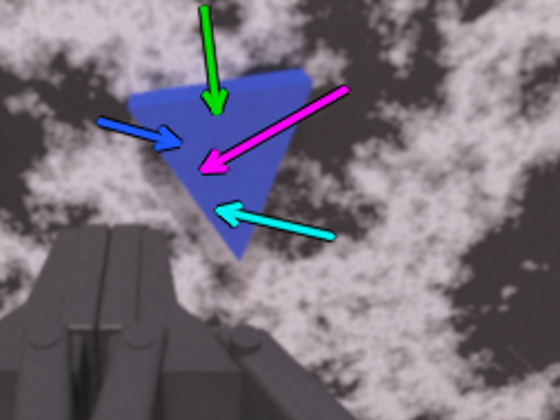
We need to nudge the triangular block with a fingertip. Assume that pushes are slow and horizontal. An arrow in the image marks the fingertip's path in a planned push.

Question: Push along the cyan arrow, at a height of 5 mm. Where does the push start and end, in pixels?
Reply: From (331, 236) to (219, 210)

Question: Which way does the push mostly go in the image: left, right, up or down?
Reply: left

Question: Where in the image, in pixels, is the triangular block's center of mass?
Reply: (224, 146)

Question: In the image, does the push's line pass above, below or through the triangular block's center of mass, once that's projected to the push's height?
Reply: Below it

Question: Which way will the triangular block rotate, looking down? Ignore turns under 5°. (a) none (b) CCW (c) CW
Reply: c
